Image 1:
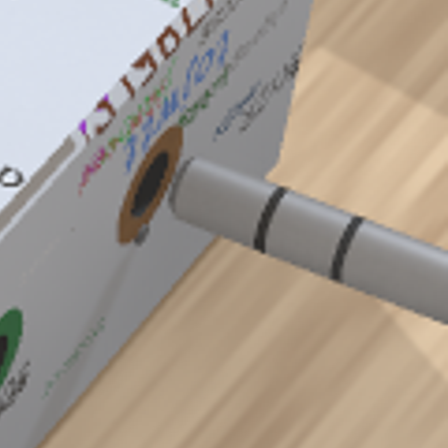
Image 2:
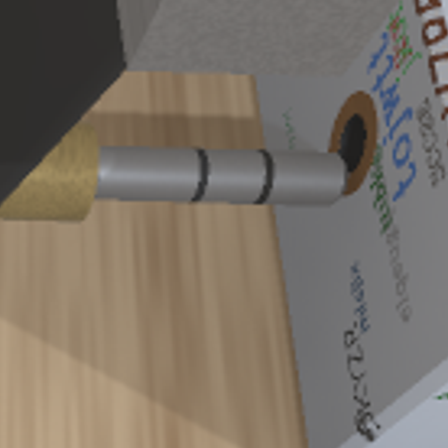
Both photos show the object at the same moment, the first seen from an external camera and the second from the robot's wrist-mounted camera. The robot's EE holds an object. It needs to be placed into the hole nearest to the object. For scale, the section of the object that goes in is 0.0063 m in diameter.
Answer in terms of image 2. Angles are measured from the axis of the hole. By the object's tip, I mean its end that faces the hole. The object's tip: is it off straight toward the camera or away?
Away, by 4°.
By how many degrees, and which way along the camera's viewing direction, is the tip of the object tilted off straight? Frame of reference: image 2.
4° away from the camera
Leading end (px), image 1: (179, 183)
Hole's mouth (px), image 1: (149, 184)
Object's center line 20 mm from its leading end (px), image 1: (381, 262)
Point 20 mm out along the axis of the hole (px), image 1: (346, 278)
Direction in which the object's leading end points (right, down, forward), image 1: [-0.84, -0.33, 0.42]
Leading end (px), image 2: (338, 179)
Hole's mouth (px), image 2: (352, 144)
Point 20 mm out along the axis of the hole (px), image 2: (177, 136)
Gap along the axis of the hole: 1.3 mm
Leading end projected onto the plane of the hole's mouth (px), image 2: (349, 180)
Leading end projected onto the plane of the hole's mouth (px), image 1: (166, 177)
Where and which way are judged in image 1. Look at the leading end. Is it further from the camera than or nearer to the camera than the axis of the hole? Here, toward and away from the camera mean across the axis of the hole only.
Further
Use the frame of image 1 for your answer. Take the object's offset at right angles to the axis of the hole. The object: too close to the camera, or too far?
Too far
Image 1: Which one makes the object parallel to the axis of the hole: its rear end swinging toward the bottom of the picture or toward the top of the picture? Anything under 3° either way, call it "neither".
Down
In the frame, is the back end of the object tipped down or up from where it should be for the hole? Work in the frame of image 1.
up
